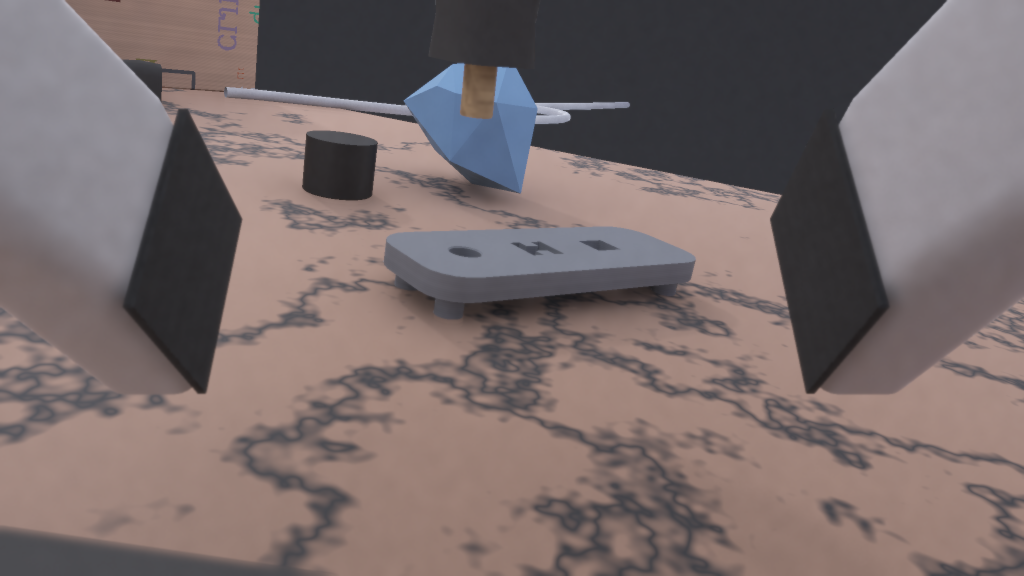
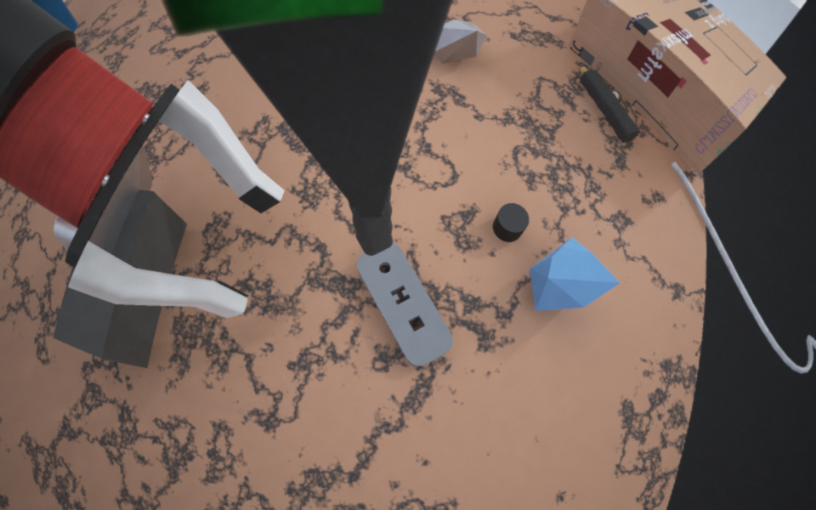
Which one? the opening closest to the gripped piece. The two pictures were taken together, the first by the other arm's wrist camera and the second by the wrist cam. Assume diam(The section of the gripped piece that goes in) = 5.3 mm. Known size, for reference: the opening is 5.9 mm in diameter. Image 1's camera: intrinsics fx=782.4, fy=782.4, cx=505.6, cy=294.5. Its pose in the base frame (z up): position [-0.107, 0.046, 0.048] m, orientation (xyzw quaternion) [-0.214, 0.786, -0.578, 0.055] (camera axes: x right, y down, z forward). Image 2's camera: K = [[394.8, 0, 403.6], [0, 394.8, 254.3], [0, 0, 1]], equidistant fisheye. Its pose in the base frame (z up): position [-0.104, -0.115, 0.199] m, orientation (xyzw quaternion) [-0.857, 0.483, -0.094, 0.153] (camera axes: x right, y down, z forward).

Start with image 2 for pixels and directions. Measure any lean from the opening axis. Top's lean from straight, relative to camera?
3° away from the camera.

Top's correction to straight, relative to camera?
3° toward the camera.

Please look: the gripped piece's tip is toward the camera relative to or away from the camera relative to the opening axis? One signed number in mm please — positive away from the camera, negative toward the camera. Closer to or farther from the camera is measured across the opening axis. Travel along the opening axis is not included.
+2.5
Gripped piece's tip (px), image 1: [476, 116]
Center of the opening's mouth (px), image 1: [465, 251]
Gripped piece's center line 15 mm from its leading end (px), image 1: [485, 18]
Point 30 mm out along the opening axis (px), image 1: [491, 78]
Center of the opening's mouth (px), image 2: [384, 267]
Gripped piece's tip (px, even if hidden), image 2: [375, 246]
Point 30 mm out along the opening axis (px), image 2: [382, 245]
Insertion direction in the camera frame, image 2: [-0.01, 0.35, 0.94]
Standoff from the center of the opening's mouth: 24.1 mm
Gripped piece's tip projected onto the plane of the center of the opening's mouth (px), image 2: [377, 263]
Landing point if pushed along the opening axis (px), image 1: [455, 256]

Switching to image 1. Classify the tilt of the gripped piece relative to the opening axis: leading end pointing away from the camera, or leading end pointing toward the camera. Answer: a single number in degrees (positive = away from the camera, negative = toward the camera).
0

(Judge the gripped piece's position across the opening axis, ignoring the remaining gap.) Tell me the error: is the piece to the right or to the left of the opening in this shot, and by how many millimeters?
To the left, 1.6 millimeters

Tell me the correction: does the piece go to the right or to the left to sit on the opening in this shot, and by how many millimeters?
To the right, 1.6 millimeters
